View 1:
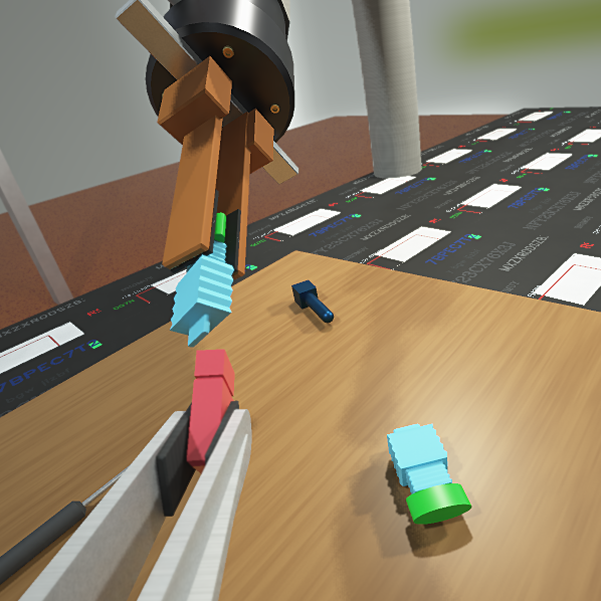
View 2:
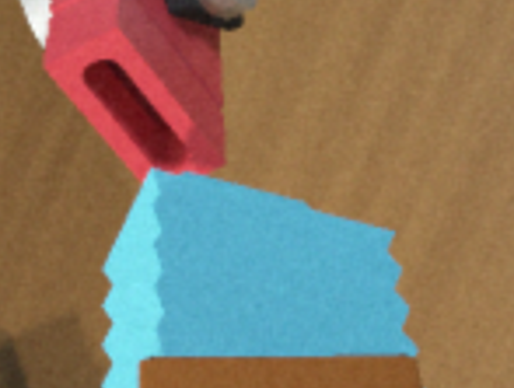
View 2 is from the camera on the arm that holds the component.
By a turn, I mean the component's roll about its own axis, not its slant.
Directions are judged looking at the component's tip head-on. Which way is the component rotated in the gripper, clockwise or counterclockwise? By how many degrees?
counterclockwise, 19°
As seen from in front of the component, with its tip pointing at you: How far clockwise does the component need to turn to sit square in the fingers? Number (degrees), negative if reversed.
+19
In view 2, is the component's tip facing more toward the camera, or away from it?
away
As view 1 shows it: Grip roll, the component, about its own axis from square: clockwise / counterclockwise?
counterclockwise
